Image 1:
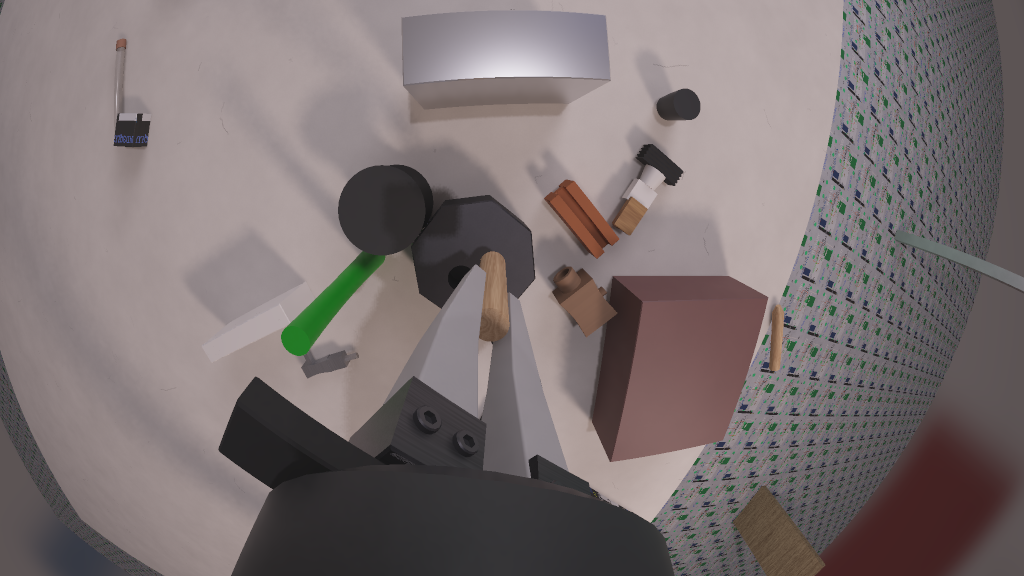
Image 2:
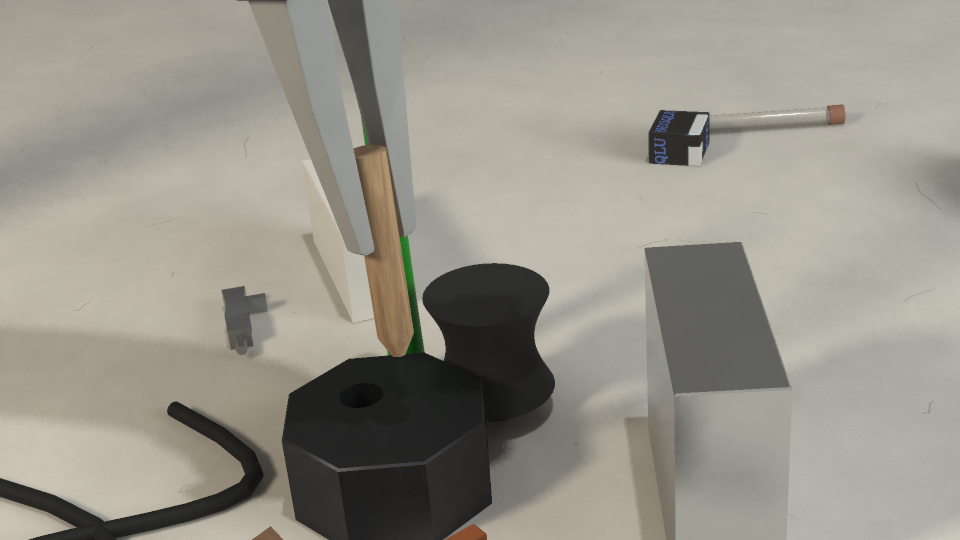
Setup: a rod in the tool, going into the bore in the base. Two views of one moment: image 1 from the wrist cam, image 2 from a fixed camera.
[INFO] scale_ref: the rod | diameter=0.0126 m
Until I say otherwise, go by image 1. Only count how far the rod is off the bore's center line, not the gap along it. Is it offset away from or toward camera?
Toward
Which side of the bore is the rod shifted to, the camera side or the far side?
The camera side, 18.6 mm.
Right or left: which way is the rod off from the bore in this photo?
It's off to the right.
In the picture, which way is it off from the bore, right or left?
right
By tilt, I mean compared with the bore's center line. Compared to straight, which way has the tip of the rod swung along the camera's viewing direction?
Toward the camera
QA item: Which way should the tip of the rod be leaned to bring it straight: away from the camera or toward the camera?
The tip should be leaned 2° away from the camera.
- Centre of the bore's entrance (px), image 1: (461, 278)
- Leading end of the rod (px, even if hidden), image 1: (492, 259)
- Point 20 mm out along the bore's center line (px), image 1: (460, 289)
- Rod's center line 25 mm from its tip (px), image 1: (492, 275)
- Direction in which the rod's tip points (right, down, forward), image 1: [-0.04, -0.37, 0.93]
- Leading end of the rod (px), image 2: (398, 353)
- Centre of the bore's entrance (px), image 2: (361, 395)
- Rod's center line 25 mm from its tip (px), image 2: (388, 288)
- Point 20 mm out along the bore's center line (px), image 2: (354, 348)
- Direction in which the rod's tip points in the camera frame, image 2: [0.11, 0.90, 0.41]
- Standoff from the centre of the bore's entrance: 28.3 mm
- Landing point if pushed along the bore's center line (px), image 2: (407, 421)
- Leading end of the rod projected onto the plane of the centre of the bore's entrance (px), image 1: (490, 247)
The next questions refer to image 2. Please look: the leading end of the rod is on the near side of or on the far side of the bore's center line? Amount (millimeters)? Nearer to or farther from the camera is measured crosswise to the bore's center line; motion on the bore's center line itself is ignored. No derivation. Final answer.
21.0 mm to the near side
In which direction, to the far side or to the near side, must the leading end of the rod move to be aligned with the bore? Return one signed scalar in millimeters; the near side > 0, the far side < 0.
-21.0
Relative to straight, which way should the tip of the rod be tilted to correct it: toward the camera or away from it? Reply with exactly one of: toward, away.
away
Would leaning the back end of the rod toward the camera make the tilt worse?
No
